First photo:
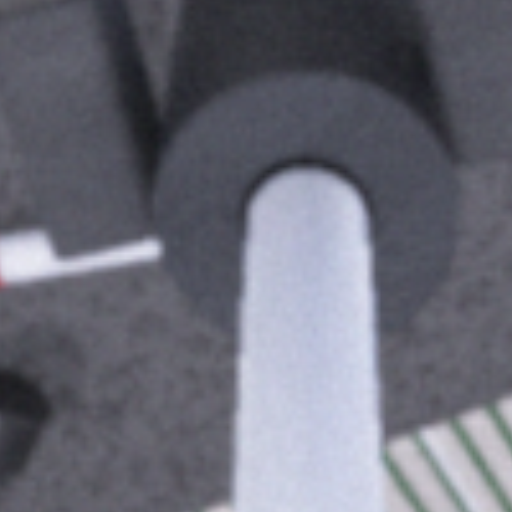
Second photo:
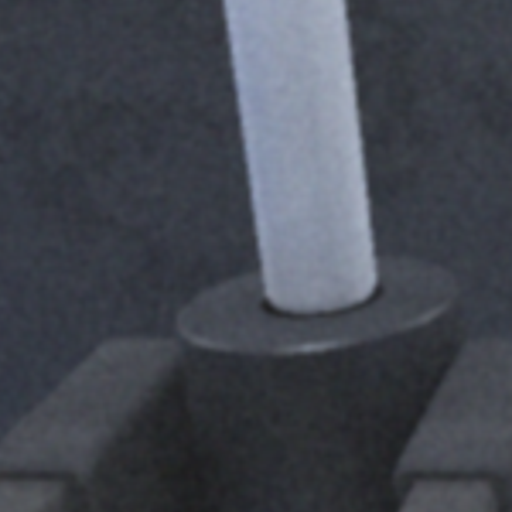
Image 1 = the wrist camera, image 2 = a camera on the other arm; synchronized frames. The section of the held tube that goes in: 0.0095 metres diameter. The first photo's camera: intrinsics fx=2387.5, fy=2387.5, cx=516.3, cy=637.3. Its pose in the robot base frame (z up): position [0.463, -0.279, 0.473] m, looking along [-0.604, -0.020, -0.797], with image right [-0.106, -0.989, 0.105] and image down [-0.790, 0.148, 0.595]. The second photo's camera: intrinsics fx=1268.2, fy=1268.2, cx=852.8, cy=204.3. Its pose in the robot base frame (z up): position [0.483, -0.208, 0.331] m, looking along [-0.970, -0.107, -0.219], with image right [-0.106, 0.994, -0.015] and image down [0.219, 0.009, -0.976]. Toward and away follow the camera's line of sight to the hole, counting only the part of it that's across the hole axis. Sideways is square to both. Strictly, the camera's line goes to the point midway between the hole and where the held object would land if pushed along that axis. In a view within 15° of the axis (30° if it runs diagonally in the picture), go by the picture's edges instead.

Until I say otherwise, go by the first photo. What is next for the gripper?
It's lined up and straight, so push it straight in.
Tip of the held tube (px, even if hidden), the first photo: (307, 221)
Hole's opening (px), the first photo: (307, 220)
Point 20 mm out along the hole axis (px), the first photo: (307, 327)
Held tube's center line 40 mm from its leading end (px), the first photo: (308, 457)
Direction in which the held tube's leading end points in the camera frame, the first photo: [-0.08, -0.54, 0.84]
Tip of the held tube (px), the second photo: (323, 295)
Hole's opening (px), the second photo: (323, 297)
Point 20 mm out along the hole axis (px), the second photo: (296, 89)
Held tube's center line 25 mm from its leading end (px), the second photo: (289, 32)
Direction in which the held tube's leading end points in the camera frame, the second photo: [0.00, 0.96, 0.29]
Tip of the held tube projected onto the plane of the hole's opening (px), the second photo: (323, 297)
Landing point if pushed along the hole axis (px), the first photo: (307, 220)
